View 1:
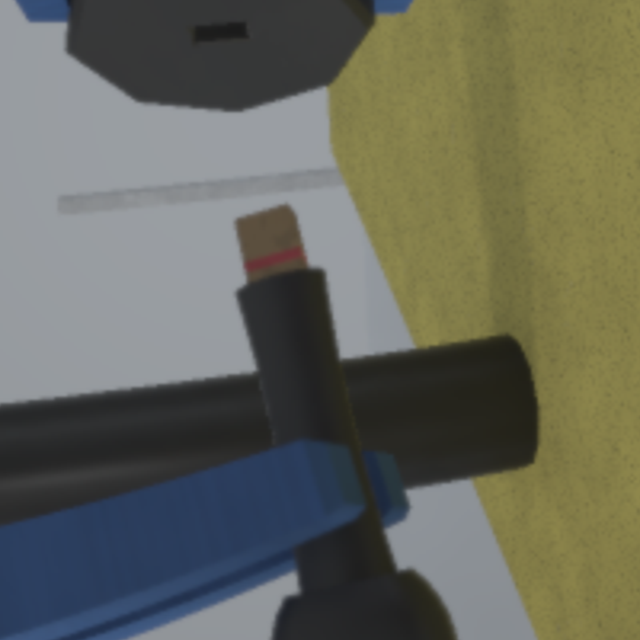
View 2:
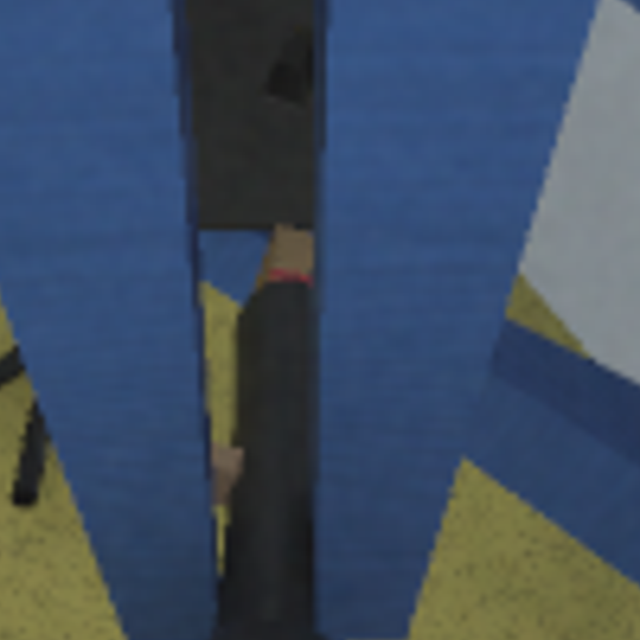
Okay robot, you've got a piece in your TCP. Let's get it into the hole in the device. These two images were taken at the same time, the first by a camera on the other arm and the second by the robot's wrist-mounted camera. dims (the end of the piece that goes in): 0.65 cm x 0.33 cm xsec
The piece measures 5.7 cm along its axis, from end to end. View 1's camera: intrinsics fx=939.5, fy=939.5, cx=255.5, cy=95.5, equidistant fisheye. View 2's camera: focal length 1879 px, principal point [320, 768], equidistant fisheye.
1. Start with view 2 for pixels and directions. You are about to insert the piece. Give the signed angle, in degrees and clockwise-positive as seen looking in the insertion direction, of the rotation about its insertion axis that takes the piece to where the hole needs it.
+9°
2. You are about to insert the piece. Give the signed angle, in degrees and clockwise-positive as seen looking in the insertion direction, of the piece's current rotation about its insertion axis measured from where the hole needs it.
-9°
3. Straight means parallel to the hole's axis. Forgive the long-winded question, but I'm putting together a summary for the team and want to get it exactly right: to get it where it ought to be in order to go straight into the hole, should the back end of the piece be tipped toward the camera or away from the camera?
Toward
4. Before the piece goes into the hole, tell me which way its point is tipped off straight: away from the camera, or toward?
Toward
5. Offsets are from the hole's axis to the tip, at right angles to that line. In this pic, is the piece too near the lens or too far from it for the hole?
Too far
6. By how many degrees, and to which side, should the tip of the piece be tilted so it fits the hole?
4° to the left
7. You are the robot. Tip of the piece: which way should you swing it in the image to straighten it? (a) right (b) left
b
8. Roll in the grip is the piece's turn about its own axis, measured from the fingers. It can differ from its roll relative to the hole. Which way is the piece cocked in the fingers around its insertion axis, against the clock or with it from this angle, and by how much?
With the clock, 15°
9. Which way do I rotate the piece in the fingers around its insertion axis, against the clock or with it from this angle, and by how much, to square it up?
Against the clock, 15°
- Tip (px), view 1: [264, 215]
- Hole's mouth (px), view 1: [219, 34]
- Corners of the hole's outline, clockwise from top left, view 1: [189, 28], [245, 22], [249, 39], [194, 44]
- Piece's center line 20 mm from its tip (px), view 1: [303, 386]
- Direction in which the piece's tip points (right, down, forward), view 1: [-0.20, -0.85, 0.49]
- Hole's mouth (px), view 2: [298, 69]
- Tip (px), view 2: [285, 257]
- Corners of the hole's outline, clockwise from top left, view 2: [294, 28], [335, 44], [302, 108], [261, 93]
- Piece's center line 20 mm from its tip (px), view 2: [273, 441]
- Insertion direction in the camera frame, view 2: [-0.04, -0.74, 0.67]
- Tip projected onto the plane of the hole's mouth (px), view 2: [278, 112]
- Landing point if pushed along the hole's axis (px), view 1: [257, 29]
